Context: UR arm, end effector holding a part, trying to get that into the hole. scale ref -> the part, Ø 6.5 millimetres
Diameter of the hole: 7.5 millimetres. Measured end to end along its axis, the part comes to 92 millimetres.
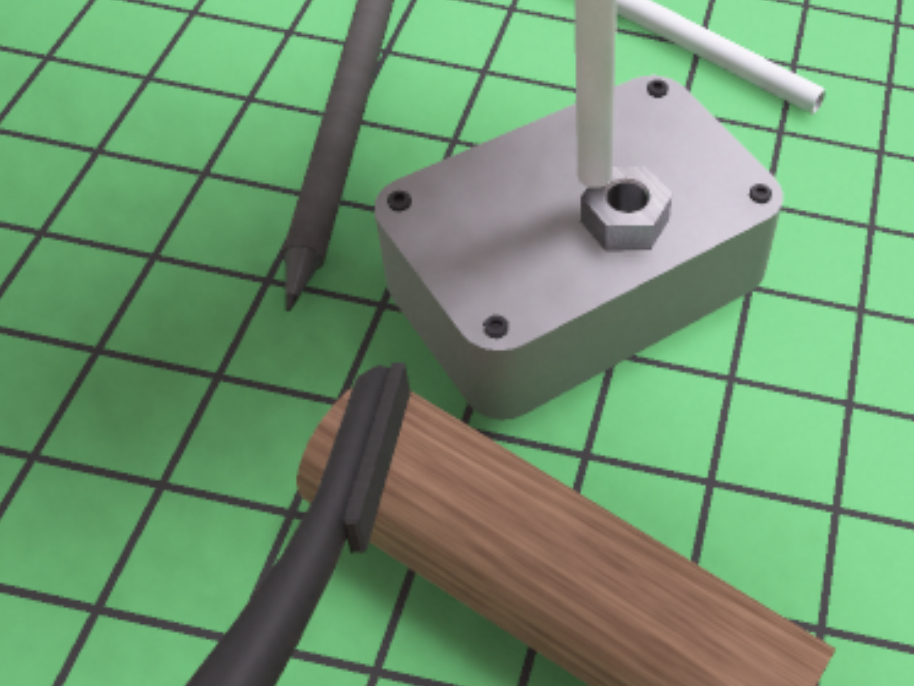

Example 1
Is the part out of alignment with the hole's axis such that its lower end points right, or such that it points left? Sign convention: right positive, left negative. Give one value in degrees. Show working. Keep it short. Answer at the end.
Lower end at (594, 174)
30 mm back along its center line: (595, 53)
If it were straight, that would be at (601, 47)
The difference has a component of 5.3 px left
At about 6.17 px/mm, that's 5.3 / 6.17 = 0.9 mm
Its tail end leans asin(0.9 / 30) = 2° that way, so its lower end points right
So: +2
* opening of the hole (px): (627, 195)
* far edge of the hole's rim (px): (627, 180)
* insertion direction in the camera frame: [-0.09, 0.59, 0.80]
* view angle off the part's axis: 40°
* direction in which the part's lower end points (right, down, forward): [-0.06, 0.55, 0.83]
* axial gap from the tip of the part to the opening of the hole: 2.8 mm
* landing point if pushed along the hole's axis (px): (594, 184)
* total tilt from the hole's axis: 3°
